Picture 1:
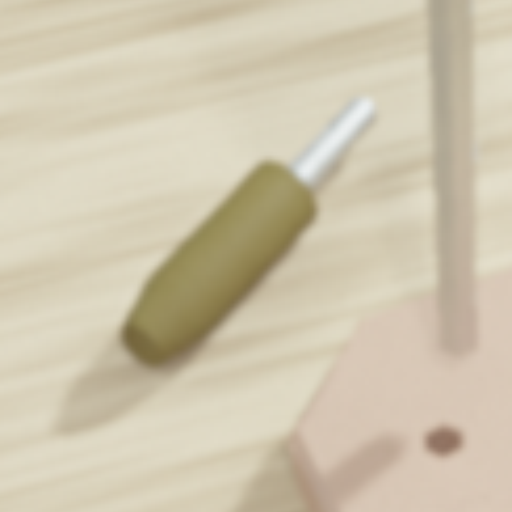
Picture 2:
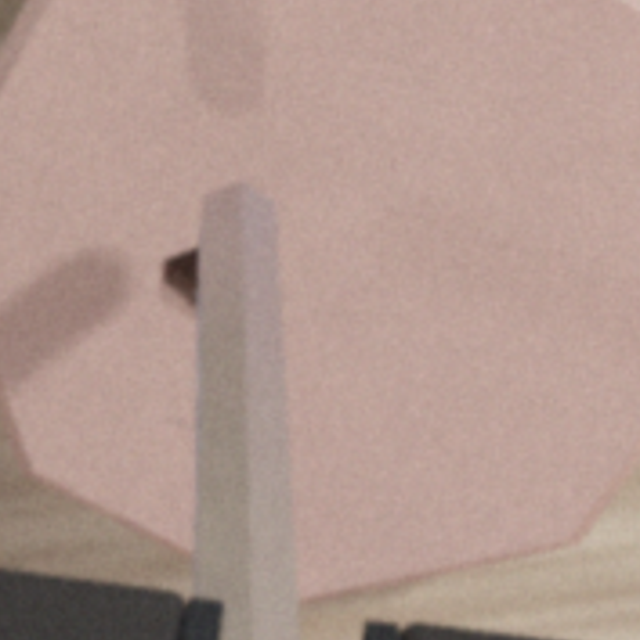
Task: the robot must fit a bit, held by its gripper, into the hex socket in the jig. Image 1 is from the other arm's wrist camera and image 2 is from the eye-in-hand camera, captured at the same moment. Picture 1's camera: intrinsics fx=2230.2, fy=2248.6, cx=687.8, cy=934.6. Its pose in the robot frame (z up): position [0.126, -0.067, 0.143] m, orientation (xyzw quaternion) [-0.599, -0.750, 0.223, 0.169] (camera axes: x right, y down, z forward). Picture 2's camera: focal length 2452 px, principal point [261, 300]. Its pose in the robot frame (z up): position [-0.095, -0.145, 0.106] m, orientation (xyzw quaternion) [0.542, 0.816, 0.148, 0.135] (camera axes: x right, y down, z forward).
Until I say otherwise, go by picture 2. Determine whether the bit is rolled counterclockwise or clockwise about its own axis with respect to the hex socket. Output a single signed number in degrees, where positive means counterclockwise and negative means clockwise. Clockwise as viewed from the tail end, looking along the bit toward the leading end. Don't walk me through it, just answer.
0
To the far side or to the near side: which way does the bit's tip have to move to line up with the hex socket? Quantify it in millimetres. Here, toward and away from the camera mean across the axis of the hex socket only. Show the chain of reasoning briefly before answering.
Picture 2: leading end at [237, 216], hex socket at [196, 283]
Picture 1: leading end at [458, 343], hex socket at [443, 441]
Let g be the gap along the axis, d the offset away from picture 2's camera, and s the offset to the right in picture 2
s ≈ 1.5 mm
In picture 2 it looks -4.3 mm out along the axis: 0.39 g + 0.92 d - 0.01 s = -4.3
In picture 1 it looks 9.8 mm out along the axis: 0.71 g - 0.69 d - 0.14 s = 9.8
Solving: g = 6.8 mm, d = -7.5 mm
Answer: Far side, 7.5 mm
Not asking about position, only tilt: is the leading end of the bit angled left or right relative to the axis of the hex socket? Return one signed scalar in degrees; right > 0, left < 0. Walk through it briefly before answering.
Leading end at [237, 216]
30 mm back along its center line: [242, 478]
If it were straight, that would be at [191, 448]
The difference has a component of 56.3 px right
At about 21.76 px/mm, that's 56.3 / 21.76 = 2.6 mm
Its tail end leans asin(2.6 / 30) = 5° that way, so its leading end points left
Answer: -5
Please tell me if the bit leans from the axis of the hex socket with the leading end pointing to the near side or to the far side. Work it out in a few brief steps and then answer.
If it were straight, the bit would be seen about 21° from end-on
It's seen about 24° from end-on
Its tail end leans 24 - 21 = 3° to the far side, so its leading end points to the near side
Answer: Near side
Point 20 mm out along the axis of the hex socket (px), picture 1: [422, 296]
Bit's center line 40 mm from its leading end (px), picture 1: [450, 23]
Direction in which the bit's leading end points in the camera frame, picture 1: [-0.07, 0.50, 0.86]
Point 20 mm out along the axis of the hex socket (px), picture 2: [163, 426]
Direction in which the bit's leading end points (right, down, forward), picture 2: [-0.02, -0.43, 0.90]
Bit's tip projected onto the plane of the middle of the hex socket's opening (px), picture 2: [245, 176]
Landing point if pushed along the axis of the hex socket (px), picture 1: [464, 391]
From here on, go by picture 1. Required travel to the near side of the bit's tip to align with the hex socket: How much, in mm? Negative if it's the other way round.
7.1
